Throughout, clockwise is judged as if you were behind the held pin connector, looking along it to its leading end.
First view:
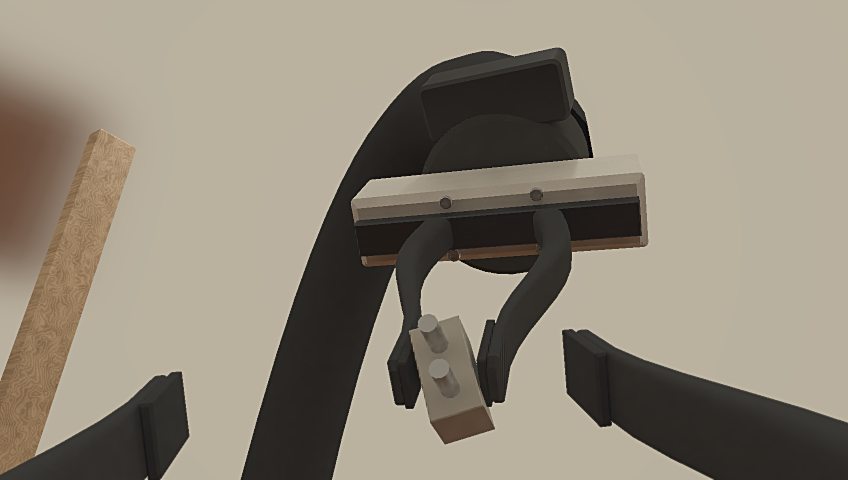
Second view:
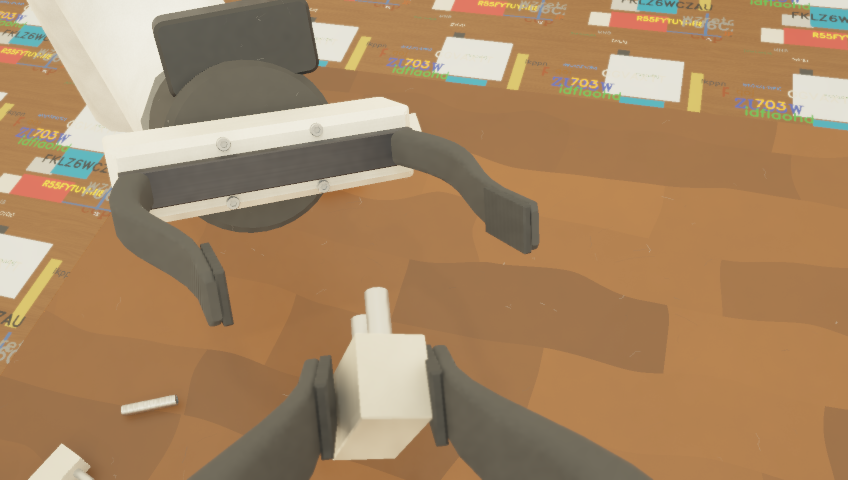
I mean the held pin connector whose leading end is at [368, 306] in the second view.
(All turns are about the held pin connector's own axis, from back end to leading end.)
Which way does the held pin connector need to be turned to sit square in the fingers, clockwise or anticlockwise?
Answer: Anticlockwise
